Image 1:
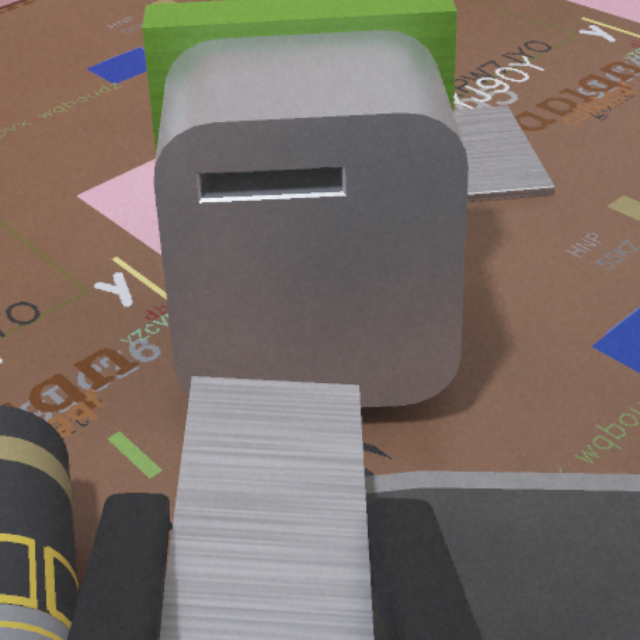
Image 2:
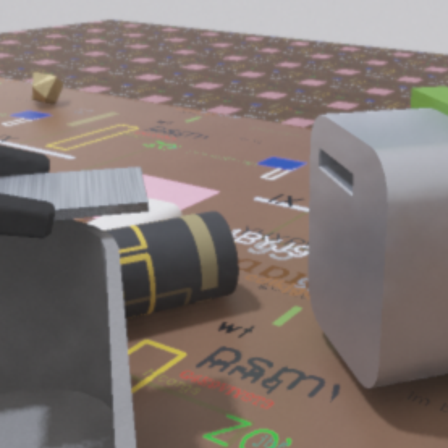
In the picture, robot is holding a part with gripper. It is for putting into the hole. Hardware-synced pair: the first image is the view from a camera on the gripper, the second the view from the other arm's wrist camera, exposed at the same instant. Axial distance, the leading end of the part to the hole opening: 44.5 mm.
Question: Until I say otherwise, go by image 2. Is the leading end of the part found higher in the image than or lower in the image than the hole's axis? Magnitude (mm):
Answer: 0.3 mm lower
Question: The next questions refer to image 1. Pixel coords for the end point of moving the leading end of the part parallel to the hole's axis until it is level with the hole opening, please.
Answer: [267, 187]
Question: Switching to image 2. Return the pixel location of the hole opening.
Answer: [335, 170]
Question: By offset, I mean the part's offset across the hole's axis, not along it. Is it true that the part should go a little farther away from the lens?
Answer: No
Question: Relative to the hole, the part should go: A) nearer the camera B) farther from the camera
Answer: A
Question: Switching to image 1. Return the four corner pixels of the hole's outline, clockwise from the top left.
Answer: [199, 175], [342, 168], [343, 193], [201, 200]
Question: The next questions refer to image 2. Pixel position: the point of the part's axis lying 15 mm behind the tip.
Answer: [73, 193]
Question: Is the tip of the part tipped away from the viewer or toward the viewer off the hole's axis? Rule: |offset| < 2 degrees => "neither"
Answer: toward
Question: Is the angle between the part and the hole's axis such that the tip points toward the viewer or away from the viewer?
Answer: toward
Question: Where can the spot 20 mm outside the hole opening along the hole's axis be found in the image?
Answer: [253, 177]
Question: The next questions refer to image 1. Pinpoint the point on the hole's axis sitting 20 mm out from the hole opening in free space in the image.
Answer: [274, 261]
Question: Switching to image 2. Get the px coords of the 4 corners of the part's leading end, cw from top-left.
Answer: [140, 166], [149, 201], [149, 212], [141, 176]
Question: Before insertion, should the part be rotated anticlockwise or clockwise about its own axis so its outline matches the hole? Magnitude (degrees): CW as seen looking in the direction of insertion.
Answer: 4.5 degrees anticlockwise
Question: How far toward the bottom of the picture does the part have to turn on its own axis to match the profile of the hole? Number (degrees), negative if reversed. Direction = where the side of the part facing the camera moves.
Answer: -4.5
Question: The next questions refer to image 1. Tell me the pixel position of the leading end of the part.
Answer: [274, 387]
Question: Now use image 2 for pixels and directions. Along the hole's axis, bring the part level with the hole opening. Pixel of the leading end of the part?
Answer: [334, 171]
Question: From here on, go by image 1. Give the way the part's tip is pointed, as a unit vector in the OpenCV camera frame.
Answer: [0.07, -0.48, 0.88]
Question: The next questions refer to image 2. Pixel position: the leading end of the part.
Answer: [145, 188]
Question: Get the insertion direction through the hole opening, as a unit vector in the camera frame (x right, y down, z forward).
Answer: [0.94, -0.10, 0.33]
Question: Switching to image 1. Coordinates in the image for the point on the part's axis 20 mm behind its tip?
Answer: [270, 520]
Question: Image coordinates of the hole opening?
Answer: [271, 184]
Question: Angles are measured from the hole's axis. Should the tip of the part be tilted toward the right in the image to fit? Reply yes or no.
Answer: no
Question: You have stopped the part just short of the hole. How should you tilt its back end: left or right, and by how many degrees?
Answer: Right, 2.9°
